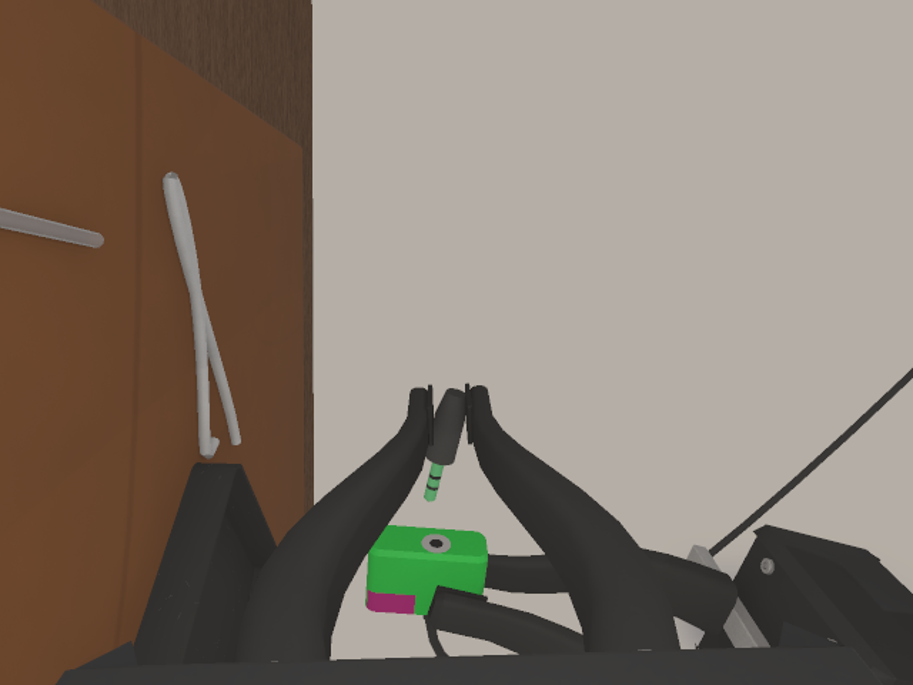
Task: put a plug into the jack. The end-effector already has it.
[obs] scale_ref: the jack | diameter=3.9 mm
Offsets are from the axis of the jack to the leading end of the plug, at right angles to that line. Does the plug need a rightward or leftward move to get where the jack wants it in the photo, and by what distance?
Rightward, 3.3 mm
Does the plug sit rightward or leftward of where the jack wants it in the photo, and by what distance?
Leftward, 3.3 mm
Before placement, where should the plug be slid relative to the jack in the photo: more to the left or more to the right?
It should be slid more to the right.
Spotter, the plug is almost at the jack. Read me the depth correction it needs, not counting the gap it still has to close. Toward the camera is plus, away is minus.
+3.5 mm
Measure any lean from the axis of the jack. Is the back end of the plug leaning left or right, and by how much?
Right, 8°
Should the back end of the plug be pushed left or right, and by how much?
Left, 8°
